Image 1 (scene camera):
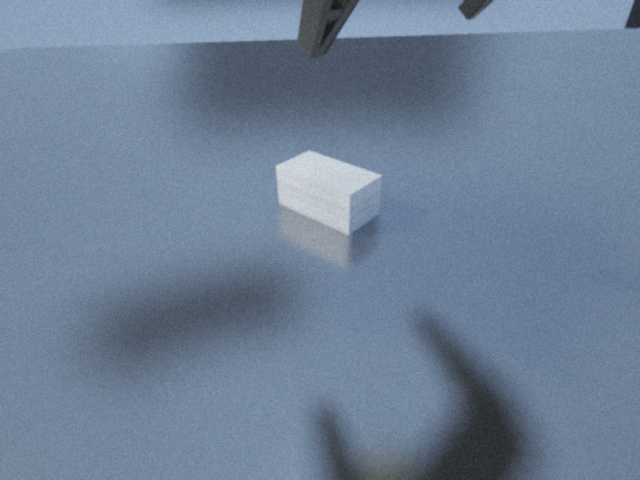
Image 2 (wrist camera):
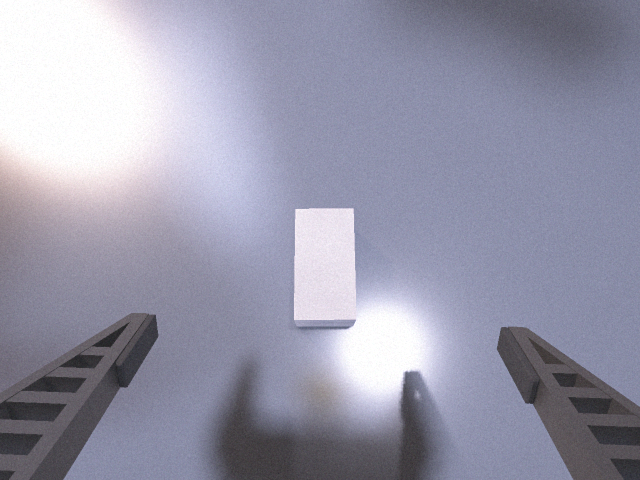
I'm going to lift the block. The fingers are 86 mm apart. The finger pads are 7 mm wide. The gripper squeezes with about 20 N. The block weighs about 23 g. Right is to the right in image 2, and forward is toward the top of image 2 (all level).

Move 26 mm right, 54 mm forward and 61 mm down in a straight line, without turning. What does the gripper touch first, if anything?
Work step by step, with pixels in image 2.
Path of the gripper's tip: [326, 331] to [388, 214]
Height above the table: 88 mm to 27 mm
Nothing is in the way.
Answer: Nothing
